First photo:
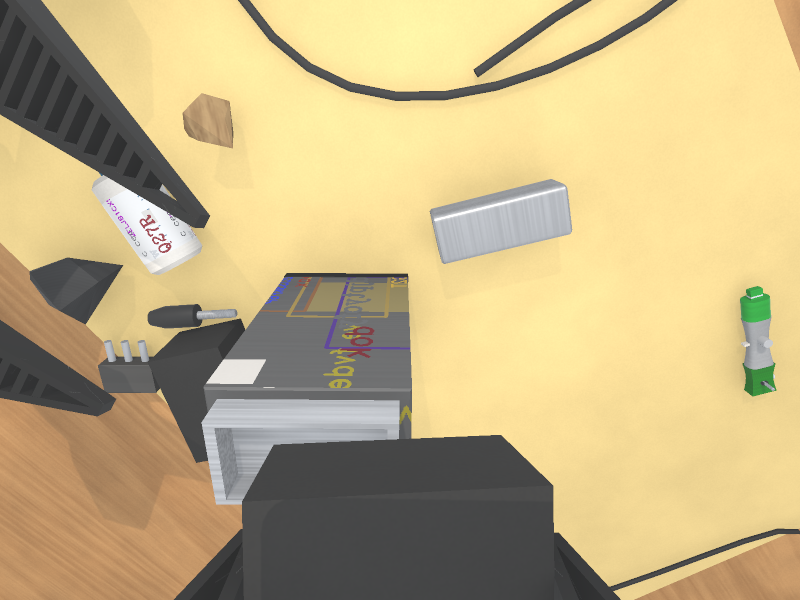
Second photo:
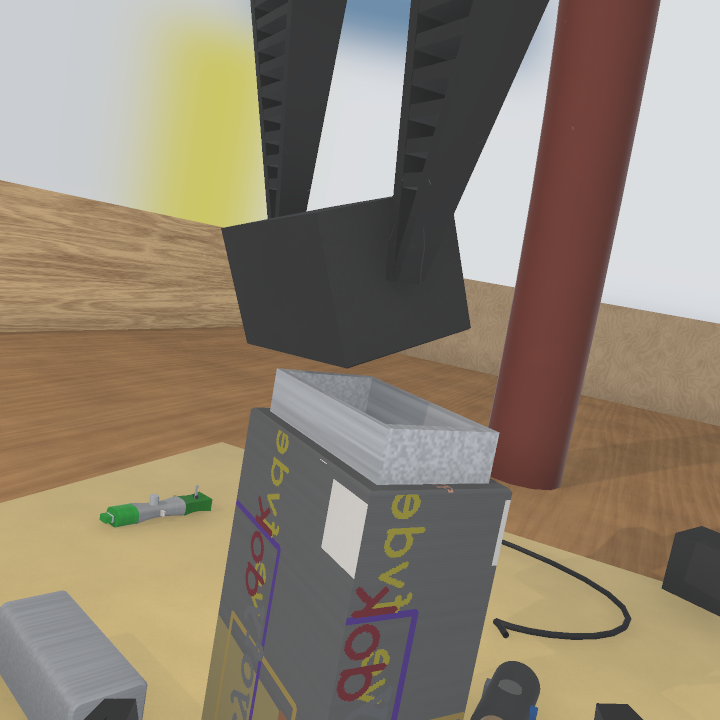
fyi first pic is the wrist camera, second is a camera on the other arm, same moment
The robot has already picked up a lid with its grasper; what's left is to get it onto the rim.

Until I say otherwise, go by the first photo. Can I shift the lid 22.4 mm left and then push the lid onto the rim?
No. Tilt the lid's tail end 2° left and 21° to the far side, pivoting on its leading end. Then make that move, and push it straight on.
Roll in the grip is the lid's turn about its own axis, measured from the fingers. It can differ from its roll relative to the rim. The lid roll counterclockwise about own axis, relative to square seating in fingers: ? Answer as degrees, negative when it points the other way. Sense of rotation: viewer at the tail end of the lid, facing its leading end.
1
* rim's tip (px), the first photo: [303, 465]
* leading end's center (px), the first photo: [390, 505]
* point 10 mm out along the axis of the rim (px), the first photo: [295, 495]
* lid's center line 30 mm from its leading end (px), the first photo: [403, 583]
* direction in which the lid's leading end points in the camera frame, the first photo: [-0.08, -0.01, 1.00]
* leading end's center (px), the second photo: [348, 337]
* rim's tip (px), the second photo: [377, 397]
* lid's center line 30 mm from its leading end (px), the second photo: [324, 210]
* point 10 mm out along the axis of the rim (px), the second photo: [386, 350]
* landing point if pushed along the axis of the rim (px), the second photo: [341, 375]
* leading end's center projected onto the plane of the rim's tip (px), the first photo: [391, 477]
